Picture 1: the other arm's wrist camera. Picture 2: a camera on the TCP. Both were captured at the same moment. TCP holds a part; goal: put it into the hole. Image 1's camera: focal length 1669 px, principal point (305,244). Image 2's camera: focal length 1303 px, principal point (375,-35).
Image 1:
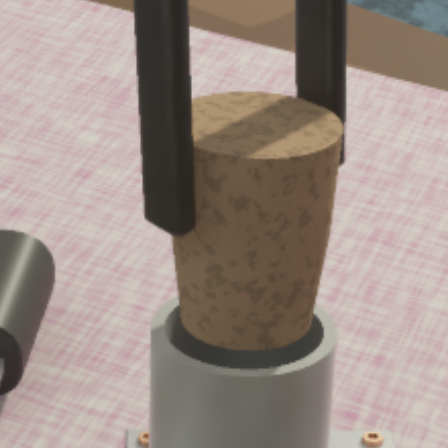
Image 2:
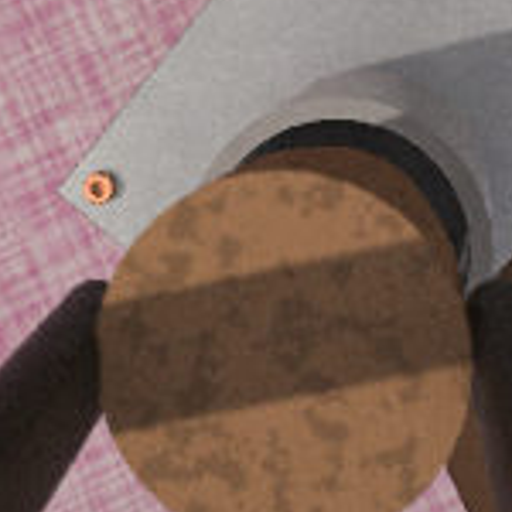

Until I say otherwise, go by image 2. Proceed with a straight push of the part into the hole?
Yes. It's lined up and straight, so push it straight in.
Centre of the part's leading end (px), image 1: (246,317)
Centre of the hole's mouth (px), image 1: (244,328)
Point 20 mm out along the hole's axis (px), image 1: (248,240)
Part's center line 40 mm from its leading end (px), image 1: (254,136)
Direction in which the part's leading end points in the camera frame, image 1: [-0.06, 0.89, 0.44]
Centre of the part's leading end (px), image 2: (332,255)
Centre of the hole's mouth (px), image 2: (337,251)
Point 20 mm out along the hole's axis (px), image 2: (319,291)
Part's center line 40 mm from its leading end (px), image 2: (285,352)
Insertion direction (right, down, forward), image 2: [0.07, 0.00, 1.00]
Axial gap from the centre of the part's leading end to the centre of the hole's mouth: 2.3 mm
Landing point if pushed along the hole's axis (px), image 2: (334,251)
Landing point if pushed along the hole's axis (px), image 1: (245,327)
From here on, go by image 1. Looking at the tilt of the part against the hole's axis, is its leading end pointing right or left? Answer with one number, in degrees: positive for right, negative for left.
0
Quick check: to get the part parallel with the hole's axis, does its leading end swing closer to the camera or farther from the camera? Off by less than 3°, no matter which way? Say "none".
none
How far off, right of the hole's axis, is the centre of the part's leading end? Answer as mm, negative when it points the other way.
0.3
